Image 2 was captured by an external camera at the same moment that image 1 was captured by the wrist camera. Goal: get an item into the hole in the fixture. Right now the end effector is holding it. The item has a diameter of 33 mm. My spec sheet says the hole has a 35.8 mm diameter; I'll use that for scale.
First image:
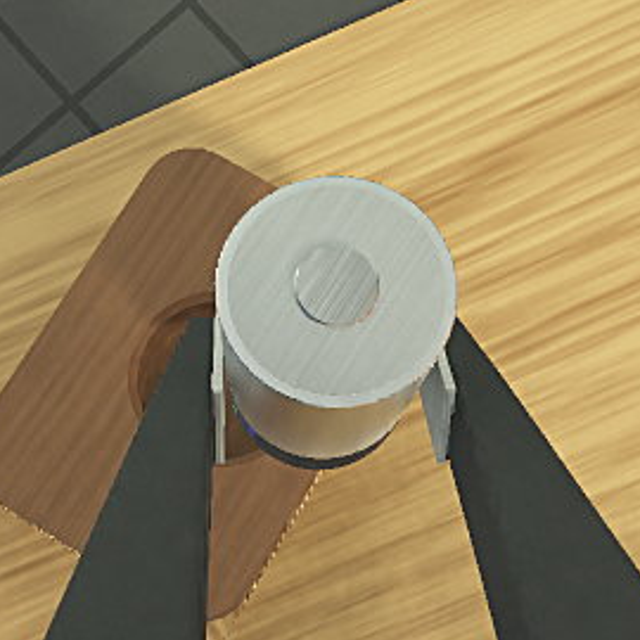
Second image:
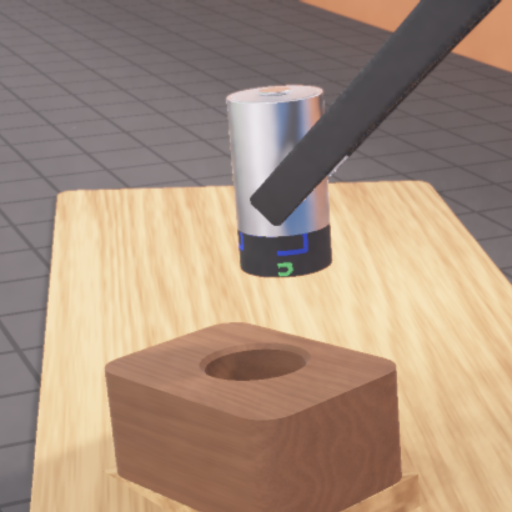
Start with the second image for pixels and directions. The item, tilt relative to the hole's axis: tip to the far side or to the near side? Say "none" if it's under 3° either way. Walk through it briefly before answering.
If it were straight, the item would be seen about 75° from end-on
It's seen about 73° from end-on
Its back end leans 75 - 73 = 2° to the near side, so its tip points to the far side
Answer: none
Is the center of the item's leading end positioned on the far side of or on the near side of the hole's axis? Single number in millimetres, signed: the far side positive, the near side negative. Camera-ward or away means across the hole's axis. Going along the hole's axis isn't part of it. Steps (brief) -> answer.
The second image: tip at (286, 264), hole at (254, 360)
The first image: tip at (317, 384), hole at (218, 377)
Let g be the gap along the axis, d the offset away from the second image's camera, and s the offset to the right in the second image
s ≈ 13.9 mm
In the second image it looks 33.3 mm out along the axis: 0.94 g + 0.33 d - 0.01 s = 33.3
In the first image it looks 18.6 mm across the axis (right is positive): 0.98 d + 0.21 s = 18.6
Solving: g = 30.0 mm, d = 16.0 mm
Answer: 16.0
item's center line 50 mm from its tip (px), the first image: (331, 310)
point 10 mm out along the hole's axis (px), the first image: (217, 366)
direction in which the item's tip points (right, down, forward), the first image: [0.03, 0.22, 0.97]
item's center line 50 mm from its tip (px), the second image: (276, 125)
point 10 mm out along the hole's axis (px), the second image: (252, 334)
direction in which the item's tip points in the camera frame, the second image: [0.08, 0.94, 0.34]
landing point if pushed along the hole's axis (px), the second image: (292, 343)
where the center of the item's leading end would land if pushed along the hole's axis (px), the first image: (308, 415)
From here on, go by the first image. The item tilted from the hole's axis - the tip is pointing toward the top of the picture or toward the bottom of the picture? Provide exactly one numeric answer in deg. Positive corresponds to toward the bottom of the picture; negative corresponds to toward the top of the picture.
-1
